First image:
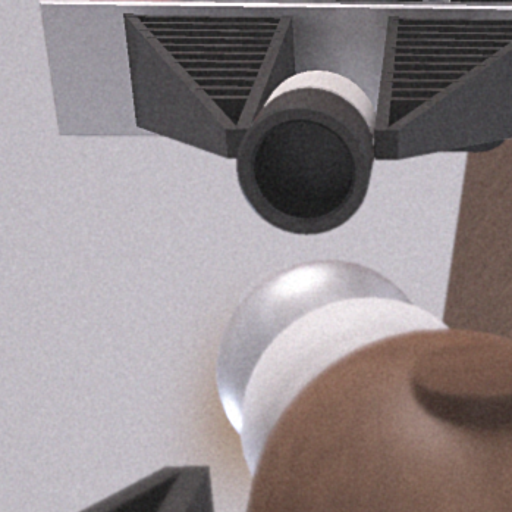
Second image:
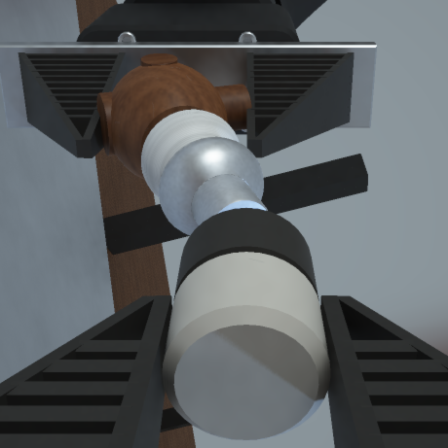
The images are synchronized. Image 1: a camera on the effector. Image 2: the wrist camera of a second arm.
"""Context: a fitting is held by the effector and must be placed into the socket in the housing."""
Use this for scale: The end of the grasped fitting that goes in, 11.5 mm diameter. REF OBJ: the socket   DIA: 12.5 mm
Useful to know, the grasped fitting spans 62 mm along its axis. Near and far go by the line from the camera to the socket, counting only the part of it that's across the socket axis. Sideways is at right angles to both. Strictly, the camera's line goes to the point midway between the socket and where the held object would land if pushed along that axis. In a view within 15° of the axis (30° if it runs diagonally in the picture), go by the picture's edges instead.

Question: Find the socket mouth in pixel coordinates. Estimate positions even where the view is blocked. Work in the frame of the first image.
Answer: (303, 172)

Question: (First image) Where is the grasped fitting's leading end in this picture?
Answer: (288, 316)

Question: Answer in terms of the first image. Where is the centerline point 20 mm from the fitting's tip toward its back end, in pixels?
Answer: (337, 382)

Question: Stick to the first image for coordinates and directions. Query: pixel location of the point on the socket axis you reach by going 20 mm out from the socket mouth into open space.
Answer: (282, 222)

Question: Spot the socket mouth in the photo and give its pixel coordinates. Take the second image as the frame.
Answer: (246, 265)

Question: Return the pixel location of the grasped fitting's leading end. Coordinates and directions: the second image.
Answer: (240, 229)

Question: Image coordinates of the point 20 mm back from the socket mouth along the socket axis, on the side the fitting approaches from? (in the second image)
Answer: (246, 202)

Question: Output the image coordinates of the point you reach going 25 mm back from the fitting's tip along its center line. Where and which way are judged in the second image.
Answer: (197, 167)

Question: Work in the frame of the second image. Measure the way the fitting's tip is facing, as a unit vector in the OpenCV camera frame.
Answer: [0.35, 0.48, -0.81]

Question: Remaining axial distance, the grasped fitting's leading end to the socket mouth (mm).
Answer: 27 mm

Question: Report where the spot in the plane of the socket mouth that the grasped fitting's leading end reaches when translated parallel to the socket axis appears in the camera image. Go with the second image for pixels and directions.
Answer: (238, 318)

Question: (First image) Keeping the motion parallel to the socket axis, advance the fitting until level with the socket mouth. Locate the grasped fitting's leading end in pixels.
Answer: (314, 233)

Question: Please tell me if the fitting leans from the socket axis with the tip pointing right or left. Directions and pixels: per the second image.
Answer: Right

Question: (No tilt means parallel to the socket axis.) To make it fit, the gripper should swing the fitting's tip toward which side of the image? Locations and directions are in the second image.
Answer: Left

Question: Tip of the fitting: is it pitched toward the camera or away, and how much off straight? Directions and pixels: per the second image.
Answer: Away, 4.7°

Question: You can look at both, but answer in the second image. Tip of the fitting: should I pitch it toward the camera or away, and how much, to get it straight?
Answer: Toward, 4.7°

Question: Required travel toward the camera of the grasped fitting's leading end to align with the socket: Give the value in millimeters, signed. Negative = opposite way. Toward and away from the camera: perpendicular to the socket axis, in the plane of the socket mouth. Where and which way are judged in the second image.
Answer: 8

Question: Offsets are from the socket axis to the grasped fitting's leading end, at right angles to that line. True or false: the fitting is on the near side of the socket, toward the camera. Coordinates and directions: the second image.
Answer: False
